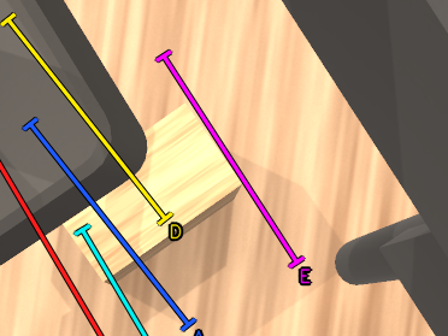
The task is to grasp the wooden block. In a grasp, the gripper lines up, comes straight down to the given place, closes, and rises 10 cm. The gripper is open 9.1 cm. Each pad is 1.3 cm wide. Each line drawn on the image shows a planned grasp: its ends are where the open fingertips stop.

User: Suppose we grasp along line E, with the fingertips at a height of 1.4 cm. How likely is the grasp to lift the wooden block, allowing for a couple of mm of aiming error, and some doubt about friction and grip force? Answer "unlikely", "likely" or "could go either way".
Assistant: unlikely
